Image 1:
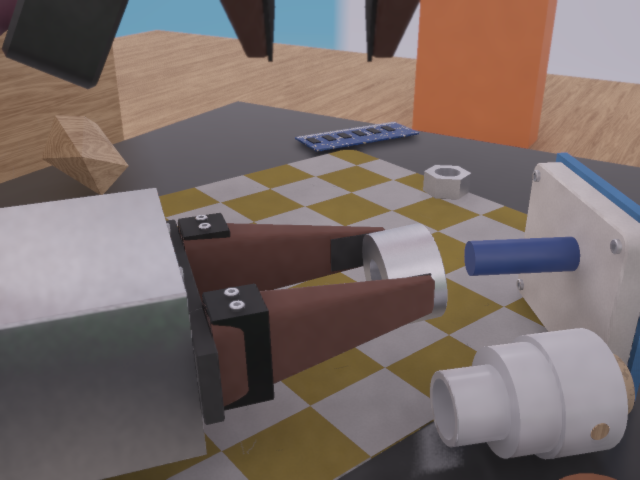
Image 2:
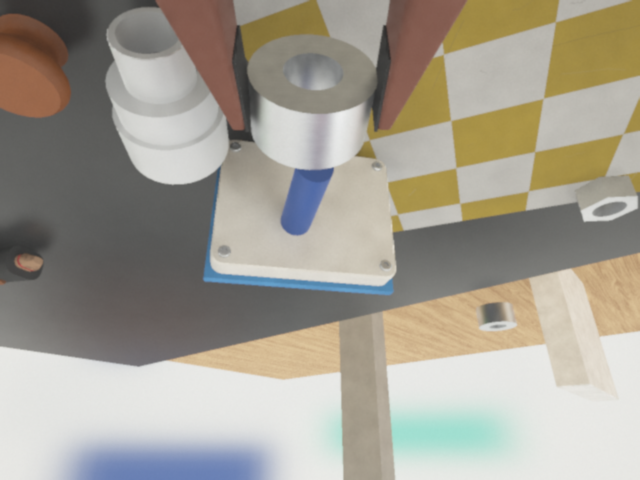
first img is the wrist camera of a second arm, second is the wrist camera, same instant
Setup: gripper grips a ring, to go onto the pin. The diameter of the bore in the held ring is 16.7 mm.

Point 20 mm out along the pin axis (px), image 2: (329,128)
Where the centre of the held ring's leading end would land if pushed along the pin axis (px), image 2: (298,162)
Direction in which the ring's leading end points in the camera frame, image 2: [-0.07, 0.56, 0.83]
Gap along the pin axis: 17.6 mm
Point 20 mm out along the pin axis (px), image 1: (418,260)
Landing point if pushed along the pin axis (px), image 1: (474,267)
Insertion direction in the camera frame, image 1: [0.99, -0.04, 0.10]
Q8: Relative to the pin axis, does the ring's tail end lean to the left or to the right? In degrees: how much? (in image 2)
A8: 9° left
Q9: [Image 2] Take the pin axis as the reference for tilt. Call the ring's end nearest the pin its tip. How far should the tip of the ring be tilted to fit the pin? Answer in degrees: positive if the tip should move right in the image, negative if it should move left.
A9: -9°
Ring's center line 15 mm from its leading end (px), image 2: (311,87)
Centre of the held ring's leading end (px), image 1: (428,269)
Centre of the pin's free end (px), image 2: (315,166)
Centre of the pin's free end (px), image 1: (469,258)
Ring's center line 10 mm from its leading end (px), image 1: (403,275)
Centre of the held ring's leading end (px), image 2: (308,128)
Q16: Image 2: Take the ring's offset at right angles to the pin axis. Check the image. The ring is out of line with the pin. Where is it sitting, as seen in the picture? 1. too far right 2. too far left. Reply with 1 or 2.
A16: 2
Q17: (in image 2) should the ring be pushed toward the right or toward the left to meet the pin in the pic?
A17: toward the right
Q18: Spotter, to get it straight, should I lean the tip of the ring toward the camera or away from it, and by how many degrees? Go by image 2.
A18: Away from the camera, 5°
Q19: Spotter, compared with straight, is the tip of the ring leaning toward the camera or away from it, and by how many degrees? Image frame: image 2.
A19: Toward the camera, 5°
